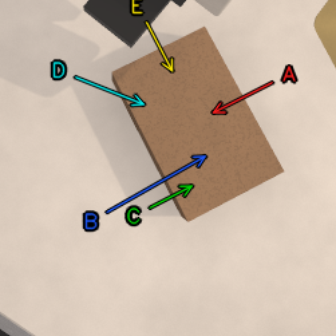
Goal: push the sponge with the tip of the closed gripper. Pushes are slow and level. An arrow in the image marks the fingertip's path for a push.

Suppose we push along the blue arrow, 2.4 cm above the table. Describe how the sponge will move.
It slides, and turns counterclockwise by about 25° (seen from above).
